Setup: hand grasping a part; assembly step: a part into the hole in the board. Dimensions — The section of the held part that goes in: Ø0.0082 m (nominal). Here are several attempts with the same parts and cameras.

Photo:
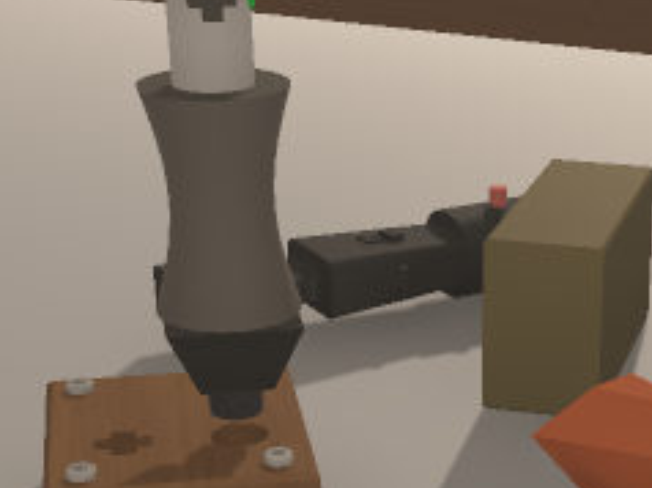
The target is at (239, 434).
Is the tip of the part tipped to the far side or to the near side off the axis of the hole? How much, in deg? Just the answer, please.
0°

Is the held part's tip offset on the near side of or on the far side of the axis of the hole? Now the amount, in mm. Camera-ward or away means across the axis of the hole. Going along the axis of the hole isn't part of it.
0.0 mm
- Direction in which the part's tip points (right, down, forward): [-0.02, 0.88, 0.48]
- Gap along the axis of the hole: 4.0 mm

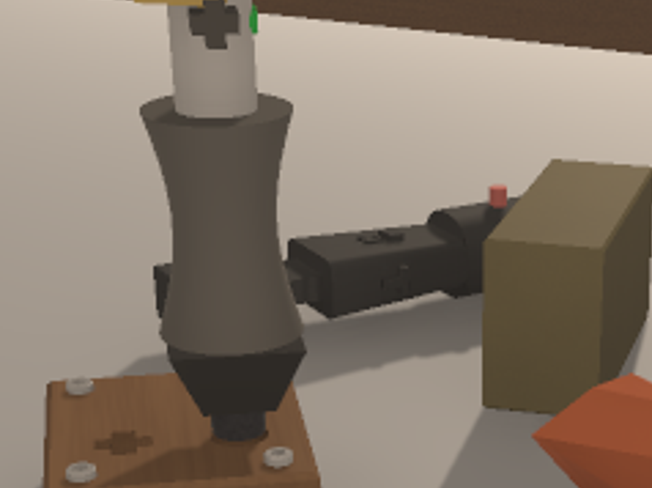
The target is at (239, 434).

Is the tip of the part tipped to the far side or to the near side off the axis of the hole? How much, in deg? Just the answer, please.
0°

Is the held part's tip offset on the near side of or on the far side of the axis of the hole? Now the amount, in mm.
0.0 mm
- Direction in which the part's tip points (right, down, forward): [-0.02, 0.88, 0.48]
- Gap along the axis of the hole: 0.6 mm

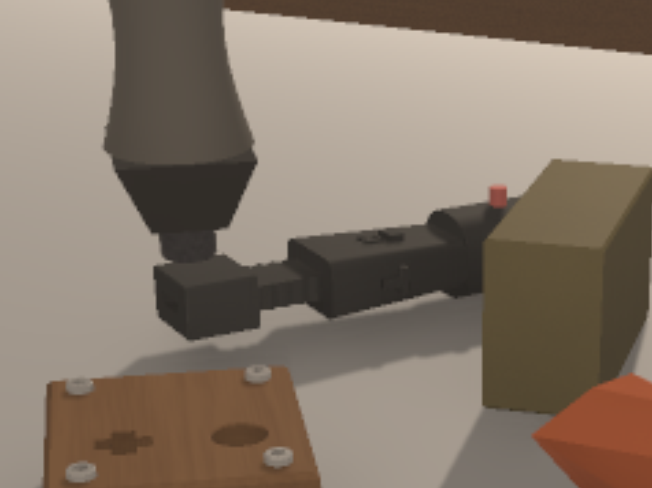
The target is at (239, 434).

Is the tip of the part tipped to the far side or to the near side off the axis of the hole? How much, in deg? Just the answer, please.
Far side, 1°

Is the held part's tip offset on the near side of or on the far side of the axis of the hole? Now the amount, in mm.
Far side, 4.5 mm
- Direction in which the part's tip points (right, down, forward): [-0.01, 0.87, 0.50]
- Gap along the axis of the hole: 27.1 mm

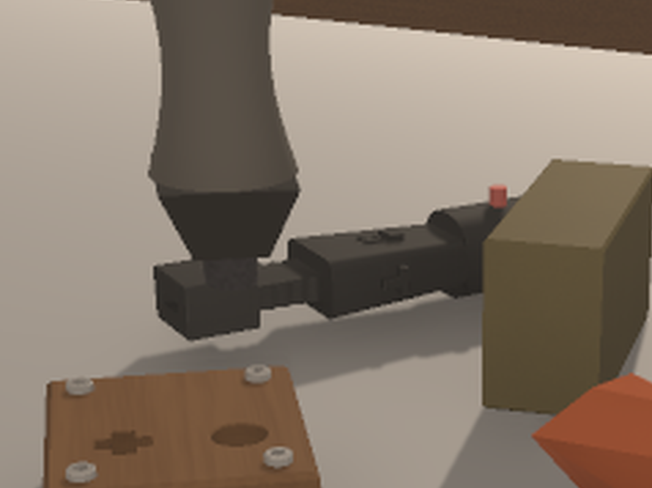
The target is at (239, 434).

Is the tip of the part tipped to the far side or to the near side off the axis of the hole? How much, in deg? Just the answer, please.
0°

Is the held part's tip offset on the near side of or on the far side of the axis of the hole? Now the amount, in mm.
Far side, 1.6 mm
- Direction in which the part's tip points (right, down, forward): [-0.02, 0.88, 0.48]
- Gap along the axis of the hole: 23.6 mm

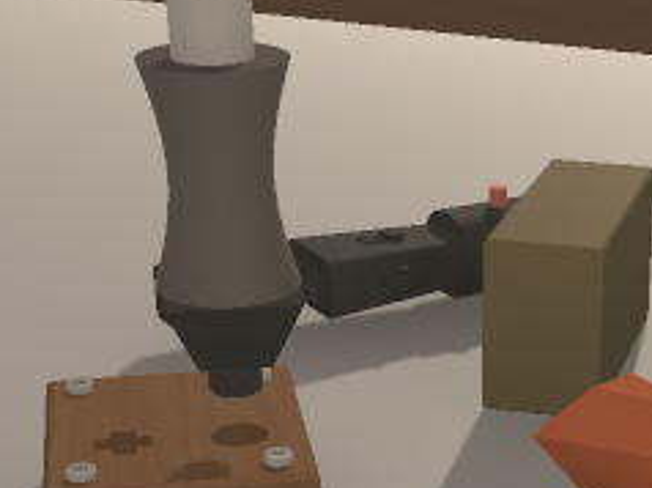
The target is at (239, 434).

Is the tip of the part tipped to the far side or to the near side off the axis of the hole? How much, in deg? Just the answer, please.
0°

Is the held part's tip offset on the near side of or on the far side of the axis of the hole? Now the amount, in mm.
0.0 mm
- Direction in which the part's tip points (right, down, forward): [-0.02, 0.88, 0.48]
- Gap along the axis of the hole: 7.6 mm
